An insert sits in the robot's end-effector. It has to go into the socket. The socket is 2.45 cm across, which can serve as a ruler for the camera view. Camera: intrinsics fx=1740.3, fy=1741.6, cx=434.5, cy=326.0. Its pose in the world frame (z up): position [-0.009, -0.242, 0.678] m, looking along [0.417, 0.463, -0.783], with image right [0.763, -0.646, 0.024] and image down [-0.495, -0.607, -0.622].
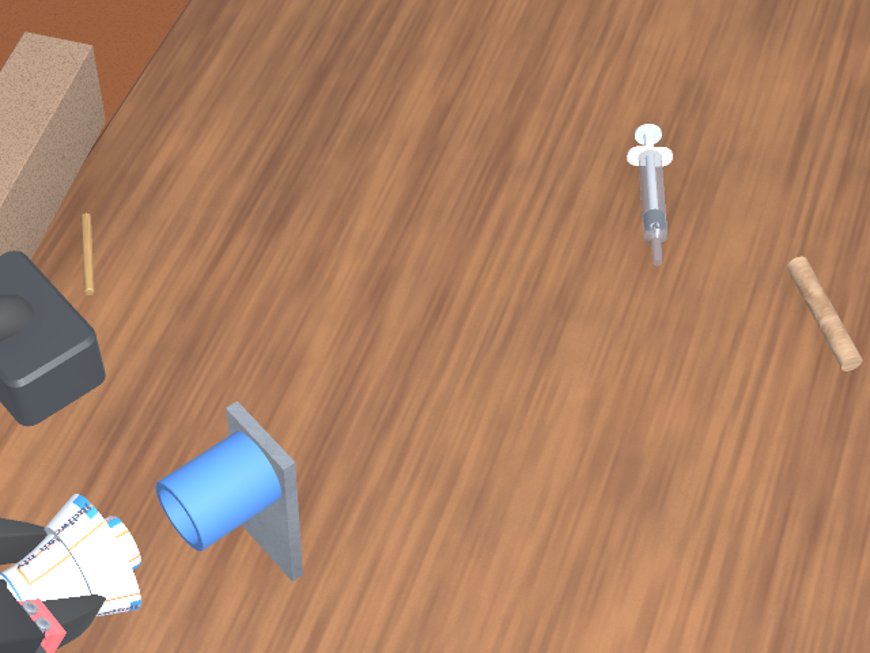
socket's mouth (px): (178, 517)
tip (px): (126, 540)
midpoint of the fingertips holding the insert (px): (69, 576)
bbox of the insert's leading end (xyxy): [111, 516, 141, 564]
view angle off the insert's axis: 76°
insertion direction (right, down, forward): [0.76, -0.49, 0.42]

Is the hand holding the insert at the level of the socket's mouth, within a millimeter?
no
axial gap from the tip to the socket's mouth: 21.2 mm
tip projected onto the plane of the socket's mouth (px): (173, 509)

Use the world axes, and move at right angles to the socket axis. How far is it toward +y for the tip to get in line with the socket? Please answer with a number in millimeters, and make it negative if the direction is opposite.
-3.3

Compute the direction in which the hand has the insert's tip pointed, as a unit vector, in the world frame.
[1.00, -0.04, -0.05]

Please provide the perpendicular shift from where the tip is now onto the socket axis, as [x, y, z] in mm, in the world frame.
[0.0, -3.3, -1.1]

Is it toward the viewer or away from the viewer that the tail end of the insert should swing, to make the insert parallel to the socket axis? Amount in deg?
1° away

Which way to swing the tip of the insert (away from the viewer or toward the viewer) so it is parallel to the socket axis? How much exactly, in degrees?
1° toward

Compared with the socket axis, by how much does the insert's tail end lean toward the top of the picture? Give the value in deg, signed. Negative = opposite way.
4

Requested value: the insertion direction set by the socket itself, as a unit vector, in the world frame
[1.00, 0.00, 0.00]
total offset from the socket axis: 3.5 mm
